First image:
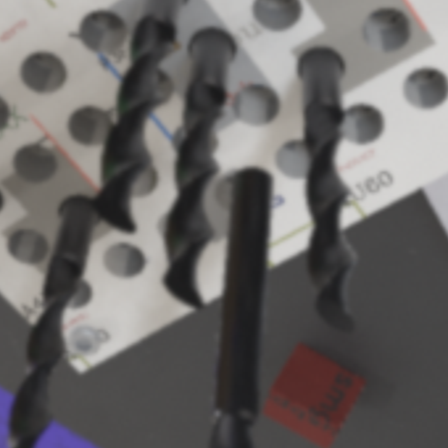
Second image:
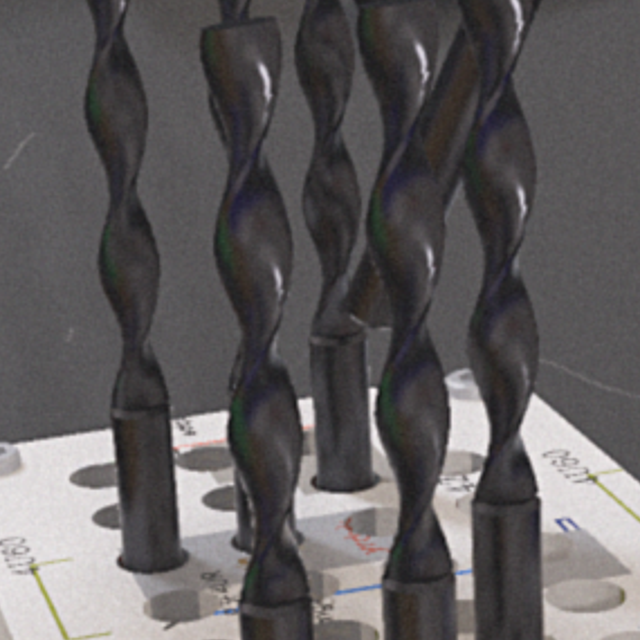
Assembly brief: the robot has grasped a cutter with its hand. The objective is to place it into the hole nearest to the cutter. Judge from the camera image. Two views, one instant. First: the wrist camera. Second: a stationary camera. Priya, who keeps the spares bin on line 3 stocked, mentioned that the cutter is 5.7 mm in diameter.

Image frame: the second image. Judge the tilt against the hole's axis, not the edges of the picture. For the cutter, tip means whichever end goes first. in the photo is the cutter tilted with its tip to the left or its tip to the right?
left
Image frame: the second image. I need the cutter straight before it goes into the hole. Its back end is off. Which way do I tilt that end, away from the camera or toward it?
Away from the camera.
